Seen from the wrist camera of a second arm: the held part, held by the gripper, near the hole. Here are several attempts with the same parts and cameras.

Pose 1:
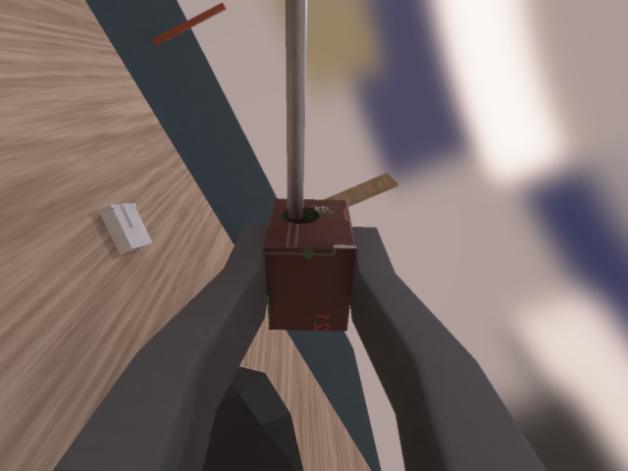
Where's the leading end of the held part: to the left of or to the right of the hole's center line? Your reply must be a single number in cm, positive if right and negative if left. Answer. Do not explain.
-0.20
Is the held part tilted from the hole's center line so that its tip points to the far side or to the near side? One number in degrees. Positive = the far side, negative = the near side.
0
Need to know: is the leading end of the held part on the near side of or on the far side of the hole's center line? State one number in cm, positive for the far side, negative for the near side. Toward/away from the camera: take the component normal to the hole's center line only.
-0.12
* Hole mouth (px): (301, 214)

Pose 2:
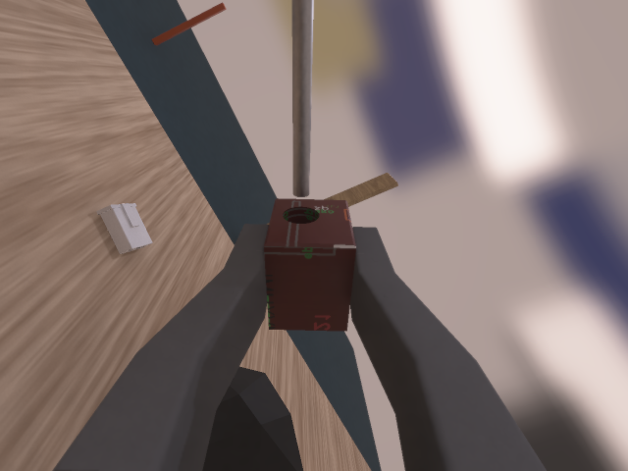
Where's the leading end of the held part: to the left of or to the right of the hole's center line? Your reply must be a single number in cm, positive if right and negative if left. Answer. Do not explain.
0.00
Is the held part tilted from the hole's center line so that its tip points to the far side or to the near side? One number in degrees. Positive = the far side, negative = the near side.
0
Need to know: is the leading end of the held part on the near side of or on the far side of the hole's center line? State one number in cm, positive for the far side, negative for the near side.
0.00
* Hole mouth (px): (301, 214)

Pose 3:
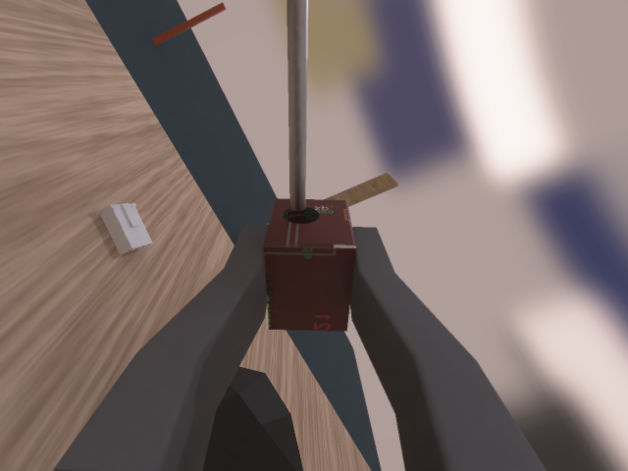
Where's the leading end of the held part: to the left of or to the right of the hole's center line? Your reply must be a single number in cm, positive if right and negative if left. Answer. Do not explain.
-0.12
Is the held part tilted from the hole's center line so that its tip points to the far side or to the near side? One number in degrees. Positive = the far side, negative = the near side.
0
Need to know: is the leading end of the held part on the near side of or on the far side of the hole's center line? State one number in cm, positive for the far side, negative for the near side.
+0.22
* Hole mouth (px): (301, 214)

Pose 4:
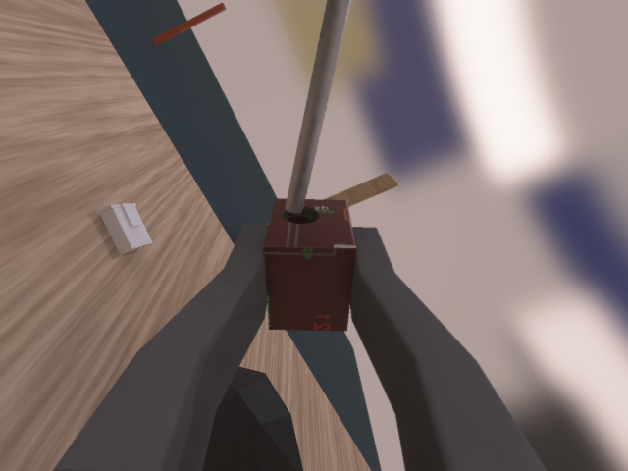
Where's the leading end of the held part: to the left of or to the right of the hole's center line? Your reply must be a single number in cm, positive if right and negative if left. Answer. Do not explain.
-0.23
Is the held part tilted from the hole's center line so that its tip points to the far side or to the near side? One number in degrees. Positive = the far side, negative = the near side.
-2
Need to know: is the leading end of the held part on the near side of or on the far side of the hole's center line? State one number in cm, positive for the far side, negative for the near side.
-1.15
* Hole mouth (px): (301, 214)

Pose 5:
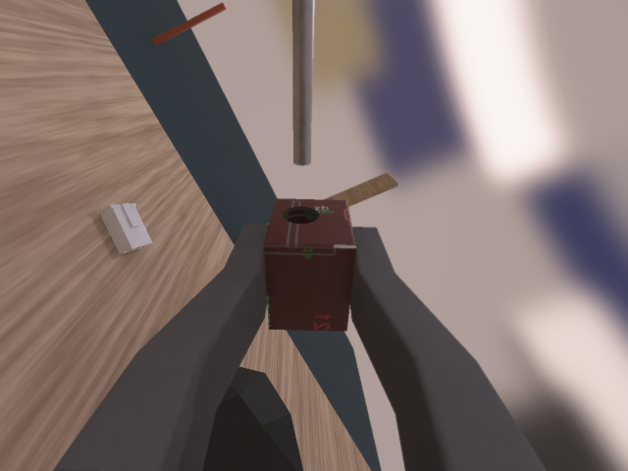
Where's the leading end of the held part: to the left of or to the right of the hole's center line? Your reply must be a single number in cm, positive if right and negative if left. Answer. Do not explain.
+0.02
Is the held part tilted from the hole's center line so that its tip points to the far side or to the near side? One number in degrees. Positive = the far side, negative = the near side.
0
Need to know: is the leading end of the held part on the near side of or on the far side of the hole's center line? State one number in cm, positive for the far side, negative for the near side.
-0.18
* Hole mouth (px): (301, 214)

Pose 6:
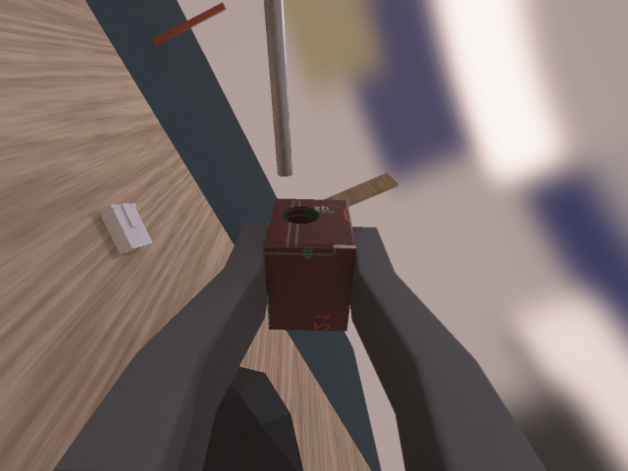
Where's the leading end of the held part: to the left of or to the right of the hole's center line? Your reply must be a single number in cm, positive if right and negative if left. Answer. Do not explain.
-0.56
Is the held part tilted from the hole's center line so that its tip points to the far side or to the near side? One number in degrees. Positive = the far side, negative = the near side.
-2
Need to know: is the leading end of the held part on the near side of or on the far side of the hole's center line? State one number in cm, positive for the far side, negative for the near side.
+1.22
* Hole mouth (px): (301, 214)

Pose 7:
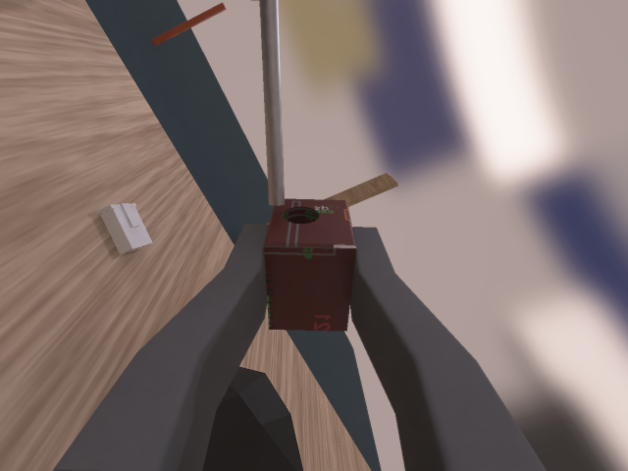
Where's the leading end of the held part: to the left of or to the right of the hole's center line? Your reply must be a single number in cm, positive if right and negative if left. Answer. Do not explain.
-0.84
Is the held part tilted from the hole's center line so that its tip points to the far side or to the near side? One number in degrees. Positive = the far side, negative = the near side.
-17
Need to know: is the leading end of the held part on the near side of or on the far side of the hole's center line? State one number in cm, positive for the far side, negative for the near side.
+0.12
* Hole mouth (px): (301, 214)

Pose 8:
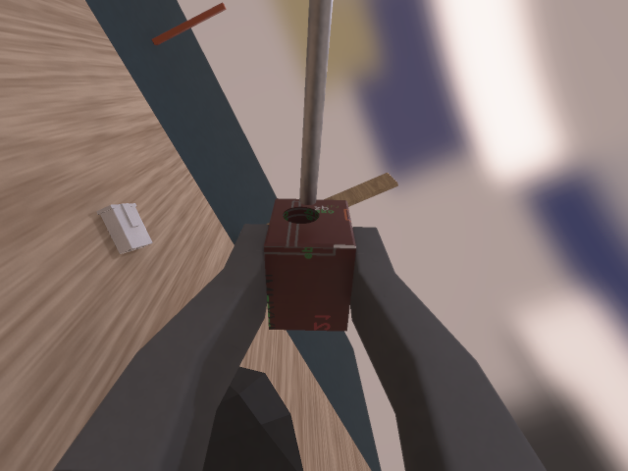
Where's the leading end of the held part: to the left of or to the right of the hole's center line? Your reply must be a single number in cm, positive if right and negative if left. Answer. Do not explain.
+0.22
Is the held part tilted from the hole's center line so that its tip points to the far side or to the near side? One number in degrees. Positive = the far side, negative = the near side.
+6
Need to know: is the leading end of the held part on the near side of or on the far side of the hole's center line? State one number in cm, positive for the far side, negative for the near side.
-0.36
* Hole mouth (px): (301, 214)
